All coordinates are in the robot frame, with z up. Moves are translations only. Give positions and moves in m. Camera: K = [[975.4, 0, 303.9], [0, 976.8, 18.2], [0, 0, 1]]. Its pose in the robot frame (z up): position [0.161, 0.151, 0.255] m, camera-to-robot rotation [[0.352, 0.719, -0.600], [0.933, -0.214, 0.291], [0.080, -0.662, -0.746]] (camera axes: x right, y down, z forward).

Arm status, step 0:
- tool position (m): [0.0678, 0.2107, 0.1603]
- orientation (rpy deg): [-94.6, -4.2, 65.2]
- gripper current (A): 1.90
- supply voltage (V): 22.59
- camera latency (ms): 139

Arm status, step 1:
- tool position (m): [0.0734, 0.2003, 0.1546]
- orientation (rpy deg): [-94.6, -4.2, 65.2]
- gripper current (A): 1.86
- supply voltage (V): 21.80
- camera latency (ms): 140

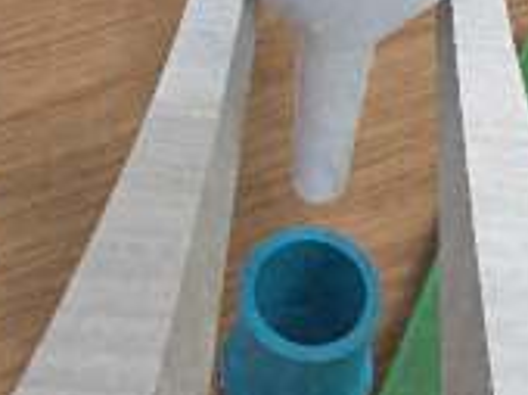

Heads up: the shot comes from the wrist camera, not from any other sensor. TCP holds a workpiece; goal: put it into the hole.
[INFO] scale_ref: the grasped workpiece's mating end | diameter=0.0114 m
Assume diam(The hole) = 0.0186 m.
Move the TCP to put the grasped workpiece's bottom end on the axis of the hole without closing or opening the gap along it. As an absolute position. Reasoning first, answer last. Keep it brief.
Now at [0.0734, 0.2003, 0.1546]
Move by [0.0157, -0.0070, 0.0000]
x: 0.0734 + 0.0157 = 0.0891
y: 0.2003 - 0.0070 = 0.1933
z: 0.1546 + 0.0000 = 0.1546
=> [0.0891, 0.1933, 0.1546]
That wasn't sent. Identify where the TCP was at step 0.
[0.0678, 0.2107, 0.1603]
